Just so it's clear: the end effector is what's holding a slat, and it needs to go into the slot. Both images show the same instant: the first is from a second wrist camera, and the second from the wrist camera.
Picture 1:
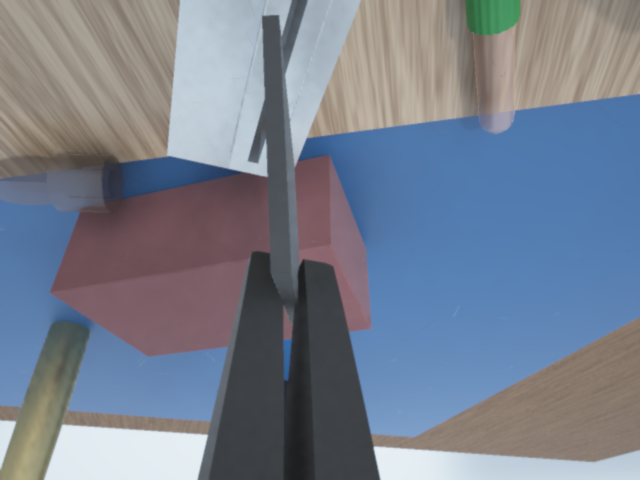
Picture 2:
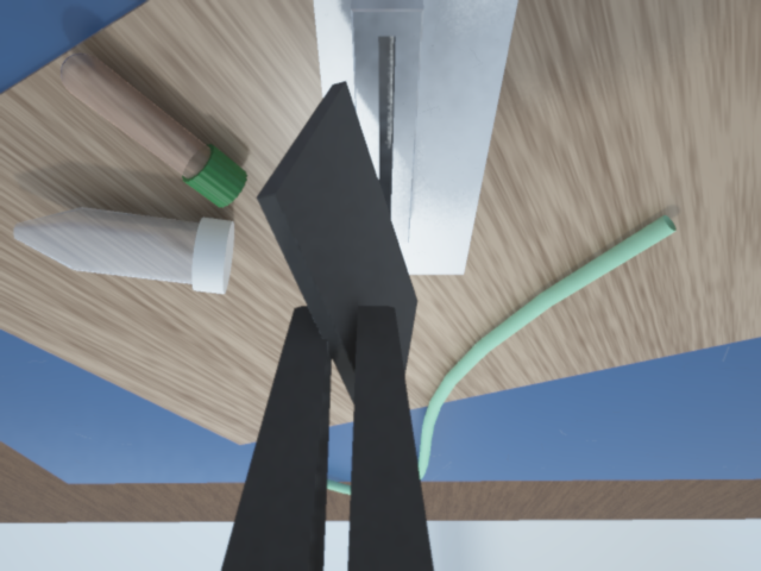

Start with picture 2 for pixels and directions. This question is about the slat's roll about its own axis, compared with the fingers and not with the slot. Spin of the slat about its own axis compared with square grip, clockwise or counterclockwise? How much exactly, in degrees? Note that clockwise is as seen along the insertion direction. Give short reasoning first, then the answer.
Across its leading end, its midline runs from x=374, y=206 to x=386, y=203
Square in the fingers, that would run from x=373, y=204 to x=387, y=205
So it's rolled about 17° counterclockwise
Answer: 17° counterclockwise

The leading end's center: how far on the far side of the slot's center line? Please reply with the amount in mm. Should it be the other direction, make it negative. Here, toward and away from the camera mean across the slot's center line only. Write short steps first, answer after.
Picture 2: leading end at x=380, y=204, slot at x=385, y=151
Picture 1: leading end at x=281, y=106, slot at x=274, y=86
Let g be the gap along the axis, d the offset away from picture 2's camera, and s the offset to the right in picture 2
s ≈ -1.4 mm
In picture 2 it looks 12.3 mm out along the axis: 0.66 g + 0.75 d + 0.01 s = 12.3
In picture 1 it looks 4.4 mm out along the axis: 0.6 g - 0.79 d - 0.12 s = 4.4
Solving: g = 13.3 mm, d = 4.7 mm
Answer: +4.7

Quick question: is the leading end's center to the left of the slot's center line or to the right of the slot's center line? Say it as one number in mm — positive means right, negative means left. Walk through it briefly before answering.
Leading end at x=380, y=204, slot at x=385, y=151
Gap along the axis ≈ 13.3 mm
Pushed straight in, it lands at x=380, y=166
Its miss has a component of 5.6 px left
Scale that way ≈ 4.06 px/mm
Offset = 5.6 / 4.06 = 1.4 mm
Answer: -1.4

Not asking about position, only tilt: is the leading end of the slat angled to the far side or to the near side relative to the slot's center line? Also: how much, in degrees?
16° to the far side

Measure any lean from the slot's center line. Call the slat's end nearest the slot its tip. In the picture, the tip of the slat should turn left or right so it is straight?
left

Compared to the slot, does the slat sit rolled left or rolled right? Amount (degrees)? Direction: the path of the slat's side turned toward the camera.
18° left

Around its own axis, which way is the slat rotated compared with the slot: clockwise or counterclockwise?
Counterclockwise
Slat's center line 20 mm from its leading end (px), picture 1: x=285, y=182
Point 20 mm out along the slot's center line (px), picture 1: x=270, y=138
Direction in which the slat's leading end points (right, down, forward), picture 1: [-0.06, -0.95, 0.30]
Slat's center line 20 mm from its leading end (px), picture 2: x=365, y=252
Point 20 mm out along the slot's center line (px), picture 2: x=386, y=212
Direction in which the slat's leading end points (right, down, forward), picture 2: [0.16, -0.61, 0.78]
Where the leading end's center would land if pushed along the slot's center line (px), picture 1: x=284, y=72

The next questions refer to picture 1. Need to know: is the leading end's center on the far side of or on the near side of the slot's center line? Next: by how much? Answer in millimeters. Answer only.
4.4 mm to the near side

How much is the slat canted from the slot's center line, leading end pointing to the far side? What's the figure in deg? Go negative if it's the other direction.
-18

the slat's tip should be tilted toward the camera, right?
no
